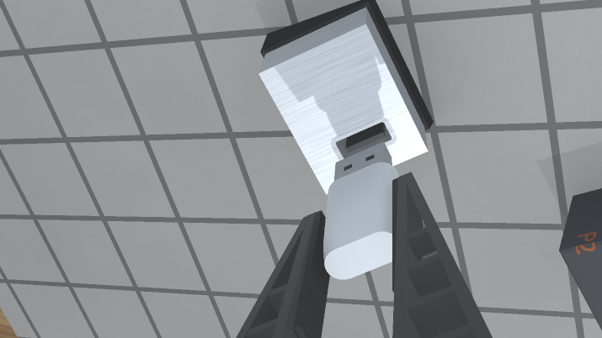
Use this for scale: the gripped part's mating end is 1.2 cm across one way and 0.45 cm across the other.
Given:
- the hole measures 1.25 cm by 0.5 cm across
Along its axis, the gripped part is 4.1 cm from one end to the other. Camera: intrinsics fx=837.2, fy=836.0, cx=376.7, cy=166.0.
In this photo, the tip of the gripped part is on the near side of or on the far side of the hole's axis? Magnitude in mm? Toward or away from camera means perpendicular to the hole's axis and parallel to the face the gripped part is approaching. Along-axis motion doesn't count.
Far side, 0.1 mm

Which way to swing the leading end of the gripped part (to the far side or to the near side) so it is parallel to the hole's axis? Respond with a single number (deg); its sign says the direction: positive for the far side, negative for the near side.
0.1

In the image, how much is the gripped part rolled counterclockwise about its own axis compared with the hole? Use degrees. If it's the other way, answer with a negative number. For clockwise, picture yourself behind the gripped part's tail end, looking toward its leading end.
0.0

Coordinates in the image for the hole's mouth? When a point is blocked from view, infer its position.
[363, 140]

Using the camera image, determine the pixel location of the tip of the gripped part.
[363, 160]

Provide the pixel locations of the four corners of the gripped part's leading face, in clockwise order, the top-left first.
[334, 162], [383, 141], [392, 157], [343, 178]

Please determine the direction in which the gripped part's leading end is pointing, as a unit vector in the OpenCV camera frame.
[-0.01, -0.43, 0.90]

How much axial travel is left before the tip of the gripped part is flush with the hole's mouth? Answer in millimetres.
10.5 mm

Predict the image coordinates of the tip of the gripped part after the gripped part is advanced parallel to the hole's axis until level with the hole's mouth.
[363, 141]
